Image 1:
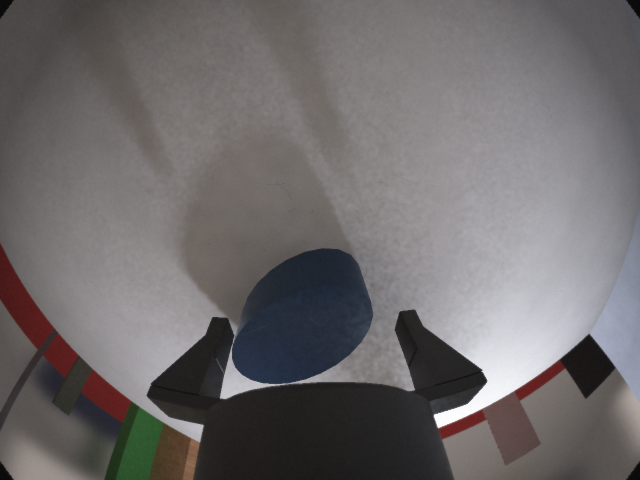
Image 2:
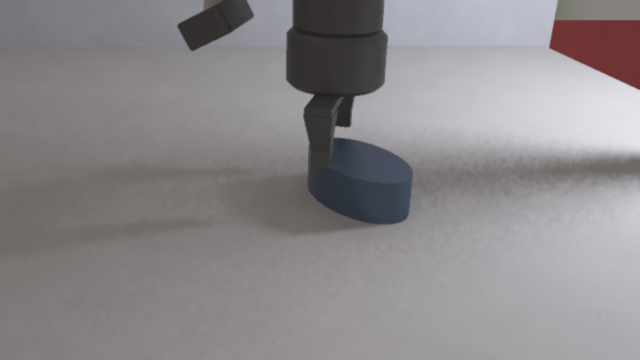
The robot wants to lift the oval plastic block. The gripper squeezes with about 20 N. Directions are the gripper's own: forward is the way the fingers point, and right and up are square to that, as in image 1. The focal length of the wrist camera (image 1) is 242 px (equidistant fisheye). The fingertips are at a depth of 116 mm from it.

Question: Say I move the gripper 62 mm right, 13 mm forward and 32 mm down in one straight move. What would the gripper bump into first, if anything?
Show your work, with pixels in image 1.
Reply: Path of the gripper's tip: (314, 327) to (408, 336)
Height above the table: 41 mm to 28 mm
After 33 mm, a finger hits the oval plastic block at (275, 344).
Answer: The oval plastic block

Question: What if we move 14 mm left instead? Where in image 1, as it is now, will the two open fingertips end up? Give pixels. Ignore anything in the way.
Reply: (207, 325) and (371, 323)

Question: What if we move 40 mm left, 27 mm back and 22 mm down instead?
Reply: (168, 382) and (324, 394)

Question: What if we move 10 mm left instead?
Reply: (213, 326) and (377, 322)
